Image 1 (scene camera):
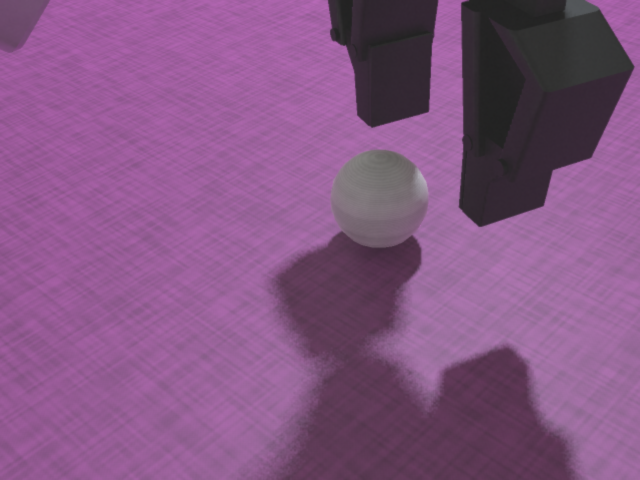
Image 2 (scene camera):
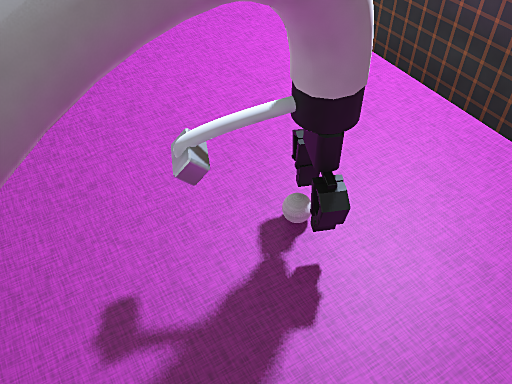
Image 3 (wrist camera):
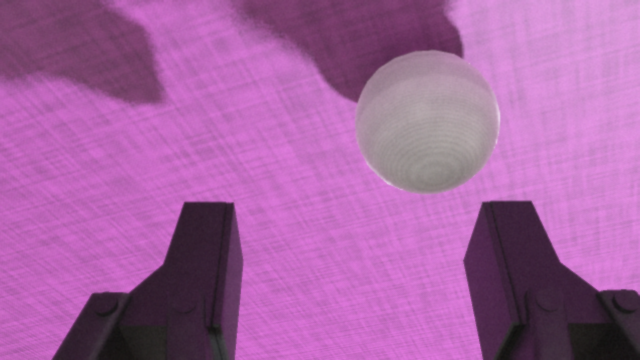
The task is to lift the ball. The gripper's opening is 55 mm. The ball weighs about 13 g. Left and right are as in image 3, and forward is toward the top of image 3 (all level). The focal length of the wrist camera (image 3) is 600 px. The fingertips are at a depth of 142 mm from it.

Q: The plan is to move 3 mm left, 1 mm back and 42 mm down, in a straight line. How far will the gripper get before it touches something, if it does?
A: About 9 mm

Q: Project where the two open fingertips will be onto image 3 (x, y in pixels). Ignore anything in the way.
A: (239, 116) and (432, 116)

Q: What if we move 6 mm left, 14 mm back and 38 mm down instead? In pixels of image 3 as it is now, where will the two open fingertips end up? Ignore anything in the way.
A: (232, 156) and (418, 156)

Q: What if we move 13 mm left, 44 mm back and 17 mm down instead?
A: (216, 274) and (394, 274)

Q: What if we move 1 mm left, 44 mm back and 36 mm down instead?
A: (259, 225) and (425, 224)

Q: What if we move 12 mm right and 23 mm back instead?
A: (294, 285) and (501, 284)
